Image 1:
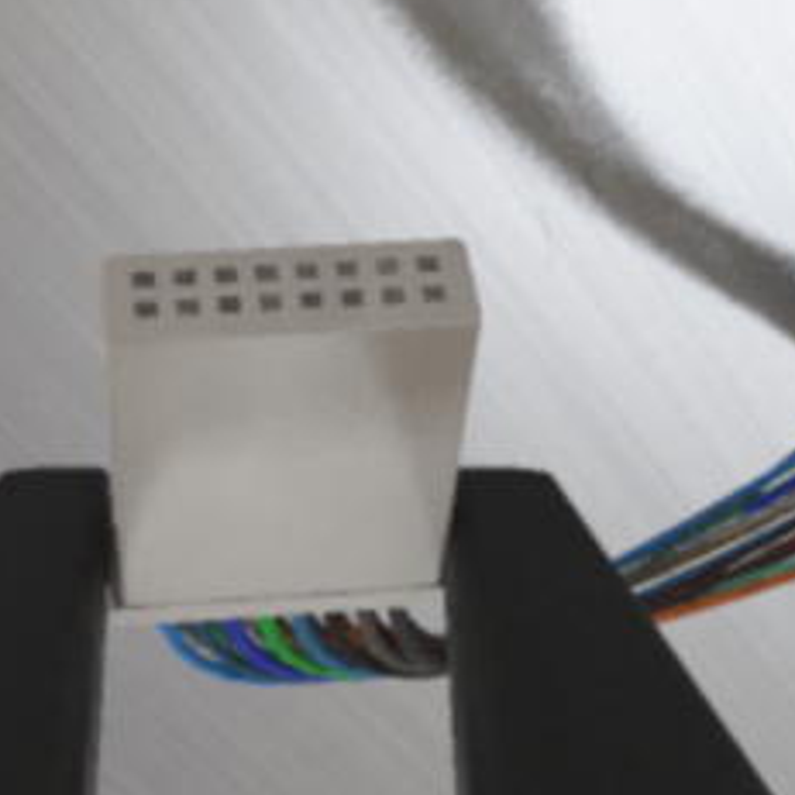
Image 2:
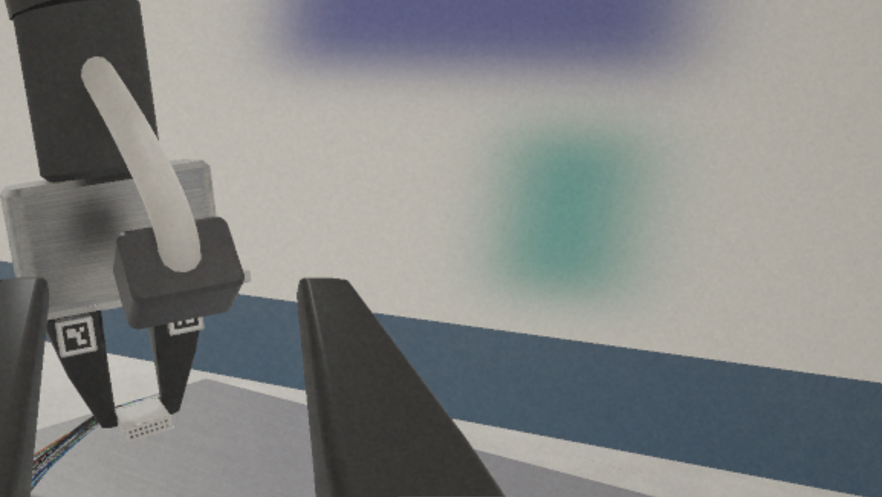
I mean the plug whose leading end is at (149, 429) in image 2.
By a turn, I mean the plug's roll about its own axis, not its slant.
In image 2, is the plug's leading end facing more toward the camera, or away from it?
toward

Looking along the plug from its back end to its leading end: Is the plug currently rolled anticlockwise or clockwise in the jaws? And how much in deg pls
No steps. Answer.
6 deg clockwise

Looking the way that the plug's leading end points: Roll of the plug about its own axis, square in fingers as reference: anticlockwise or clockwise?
clockwise

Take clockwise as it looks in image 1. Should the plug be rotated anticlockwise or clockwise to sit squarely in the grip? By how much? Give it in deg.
6 deg clockwise
